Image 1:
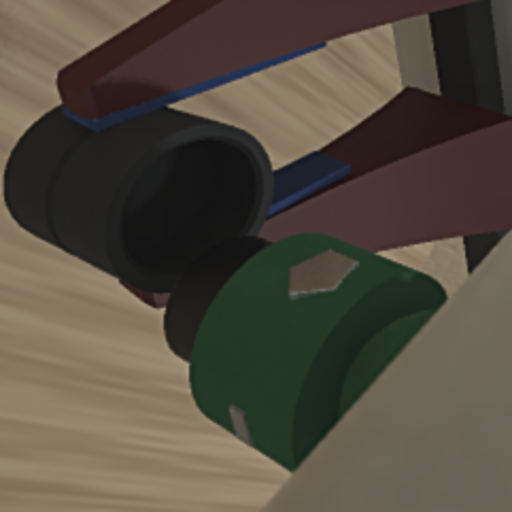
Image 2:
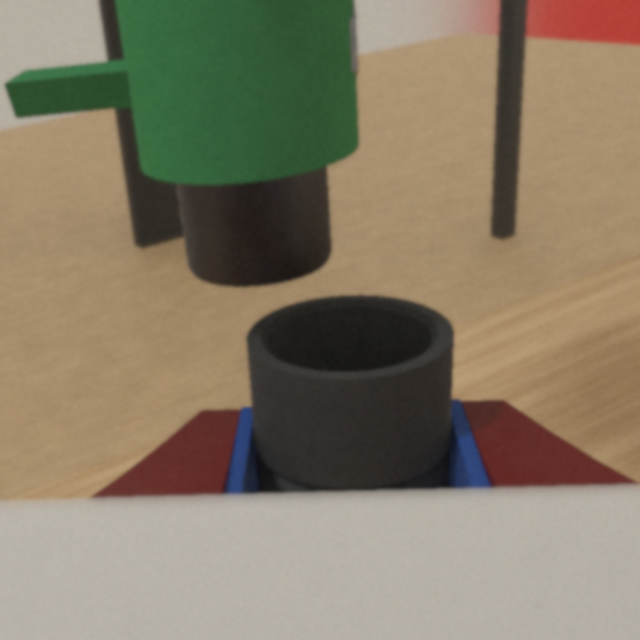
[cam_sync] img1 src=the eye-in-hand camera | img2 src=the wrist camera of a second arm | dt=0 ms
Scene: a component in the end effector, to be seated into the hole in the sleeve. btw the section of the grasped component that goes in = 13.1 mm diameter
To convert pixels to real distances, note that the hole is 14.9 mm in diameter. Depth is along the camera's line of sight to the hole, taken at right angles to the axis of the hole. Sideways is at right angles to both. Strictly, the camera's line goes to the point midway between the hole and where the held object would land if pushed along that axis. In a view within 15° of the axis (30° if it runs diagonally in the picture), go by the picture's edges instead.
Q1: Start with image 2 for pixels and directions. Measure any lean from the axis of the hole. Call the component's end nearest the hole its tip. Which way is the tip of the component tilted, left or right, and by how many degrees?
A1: Right, 1.6 degrees
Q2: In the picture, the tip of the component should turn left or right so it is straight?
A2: left
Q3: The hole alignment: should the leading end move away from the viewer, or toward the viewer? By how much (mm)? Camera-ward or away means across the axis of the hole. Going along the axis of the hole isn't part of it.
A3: 2.9 mm toward
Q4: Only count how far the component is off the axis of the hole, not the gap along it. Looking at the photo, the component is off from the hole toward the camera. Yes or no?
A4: No
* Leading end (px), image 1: (223, 295)
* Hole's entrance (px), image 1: (197, 206)
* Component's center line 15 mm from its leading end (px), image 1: (316, 343)
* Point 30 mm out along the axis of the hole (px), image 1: (387, 281)
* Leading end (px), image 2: (260, 261)
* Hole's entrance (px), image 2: (348, 333)
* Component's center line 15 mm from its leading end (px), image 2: (243, 90)
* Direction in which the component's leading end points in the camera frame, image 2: [0.11, 0.86, 0.49]
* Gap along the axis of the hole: 6.2 mm
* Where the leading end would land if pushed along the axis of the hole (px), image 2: (264, 325)
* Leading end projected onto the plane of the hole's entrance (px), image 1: (190, 279)
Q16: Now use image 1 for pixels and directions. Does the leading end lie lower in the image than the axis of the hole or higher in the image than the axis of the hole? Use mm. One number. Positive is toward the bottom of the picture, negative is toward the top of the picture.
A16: 6.8
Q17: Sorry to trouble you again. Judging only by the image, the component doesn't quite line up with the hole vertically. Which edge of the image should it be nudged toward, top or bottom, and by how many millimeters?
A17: Top, 6.8 mm
